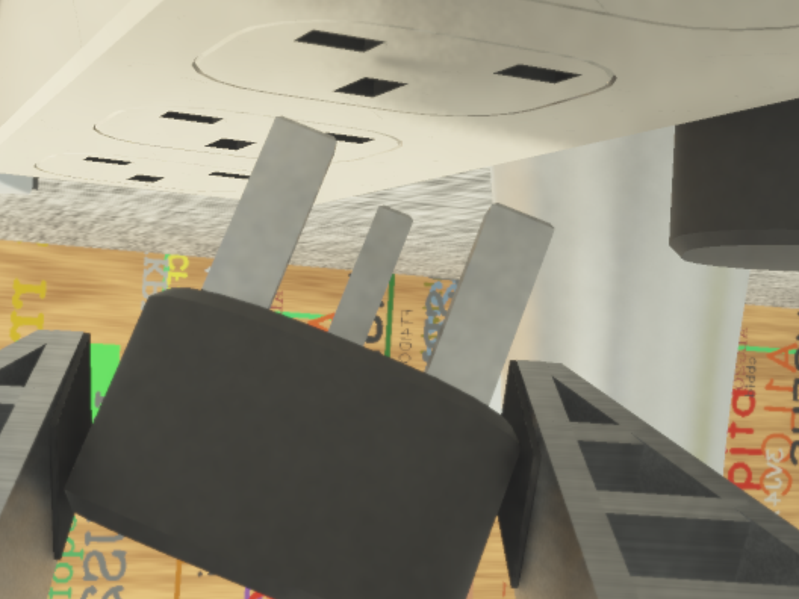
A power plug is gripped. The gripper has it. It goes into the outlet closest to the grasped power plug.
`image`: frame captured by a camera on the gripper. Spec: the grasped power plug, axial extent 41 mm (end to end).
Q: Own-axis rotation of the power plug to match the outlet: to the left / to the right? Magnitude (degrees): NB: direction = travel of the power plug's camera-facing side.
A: 21.1° right
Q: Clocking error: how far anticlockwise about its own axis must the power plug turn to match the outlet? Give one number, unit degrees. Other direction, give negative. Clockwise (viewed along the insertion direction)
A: -21.1
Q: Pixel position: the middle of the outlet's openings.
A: (399, 75)
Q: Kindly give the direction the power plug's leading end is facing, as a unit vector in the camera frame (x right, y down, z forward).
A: [0.37, -0.91, 0.20]
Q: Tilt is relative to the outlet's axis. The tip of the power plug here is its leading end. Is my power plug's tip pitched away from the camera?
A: Yes.
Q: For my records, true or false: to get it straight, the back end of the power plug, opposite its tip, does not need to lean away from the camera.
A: False
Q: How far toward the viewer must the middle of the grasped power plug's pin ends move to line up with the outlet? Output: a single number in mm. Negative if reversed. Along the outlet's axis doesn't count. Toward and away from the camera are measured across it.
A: -2.3
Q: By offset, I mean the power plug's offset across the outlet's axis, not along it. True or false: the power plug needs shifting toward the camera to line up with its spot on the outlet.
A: False
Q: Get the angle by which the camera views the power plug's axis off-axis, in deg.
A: 73.1
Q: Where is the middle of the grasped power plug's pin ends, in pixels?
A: (401, 200)
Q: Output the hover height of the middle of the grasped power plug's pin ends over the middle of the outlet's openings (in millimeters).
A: 13.5
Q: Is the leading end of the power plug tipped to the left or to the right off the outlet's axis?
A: right
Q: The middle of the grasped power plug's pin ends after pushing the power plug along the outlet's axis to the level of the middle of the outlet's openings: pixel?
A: (409, 71)
